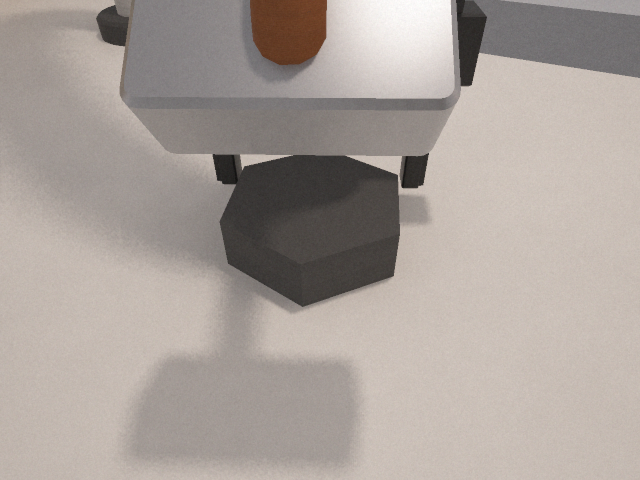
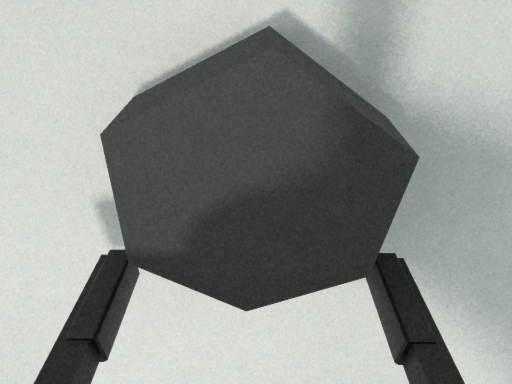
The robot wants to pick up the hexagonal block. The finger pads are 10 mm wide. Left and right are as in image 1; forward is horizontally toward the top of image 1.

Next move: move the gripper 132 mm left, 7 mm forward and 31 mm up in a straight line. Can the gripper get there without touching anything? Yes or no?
No
